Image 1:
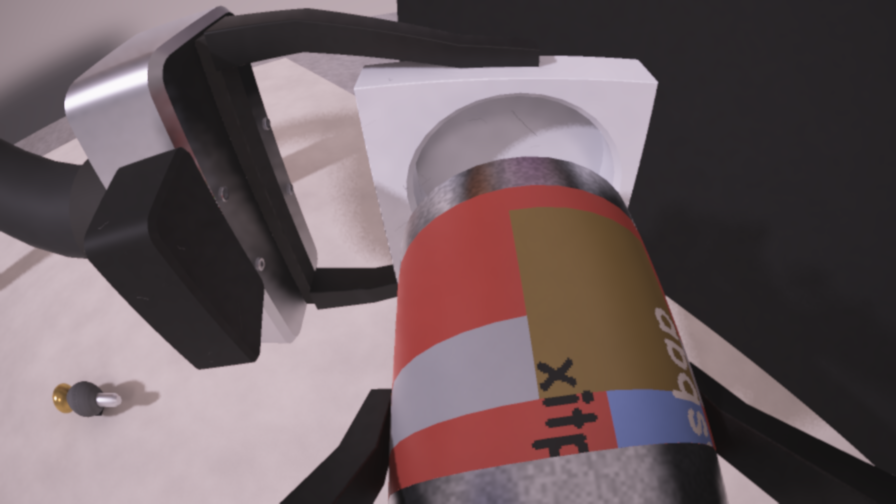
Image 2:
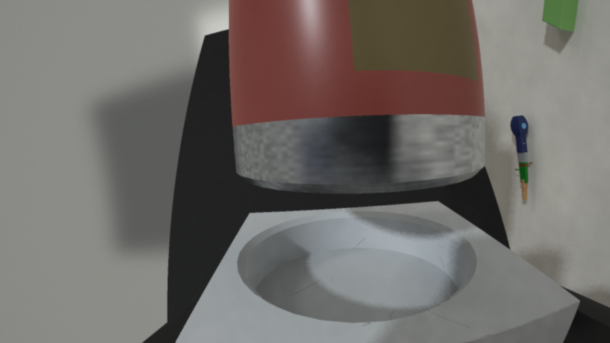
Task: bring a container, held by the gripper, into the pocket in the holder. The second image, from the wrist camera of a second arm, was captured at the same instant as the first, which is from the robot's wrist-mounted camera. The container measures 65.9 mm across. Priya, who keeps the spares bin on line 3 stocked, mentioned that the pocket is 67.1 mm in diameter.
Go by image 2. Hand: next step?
Shift the container 0.1 cm left and 0.2 cm away from the camera. Then guide it straight in.
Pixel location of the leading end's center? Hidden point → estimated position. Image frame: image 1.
[517, 248]
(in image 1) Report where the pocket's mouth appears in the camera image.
[516, 191]
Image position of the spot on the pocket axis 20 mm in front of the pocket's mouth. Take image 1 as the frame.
[523, 234]
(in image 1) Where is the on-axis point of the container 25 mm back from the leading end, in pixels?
[530, 321]
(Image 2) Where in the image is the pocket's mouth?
[357, 247]
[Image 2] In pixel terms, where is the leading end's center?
[360, 167]
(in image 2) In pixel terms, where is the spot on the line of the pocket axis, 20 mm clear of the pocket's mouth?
[356, 182]
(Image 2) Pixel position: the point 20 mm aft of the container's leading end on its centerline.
[357, 93]
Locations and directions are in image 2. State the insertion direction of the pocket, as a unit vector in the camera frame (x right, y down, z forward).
[0.05, 0.98, 0.19]
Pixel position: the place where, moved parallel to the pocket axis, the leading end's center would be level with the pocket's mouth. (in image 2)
[361, 250]
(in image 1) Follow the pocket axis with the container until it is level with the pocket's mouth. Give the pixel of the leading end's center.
[509, 194]
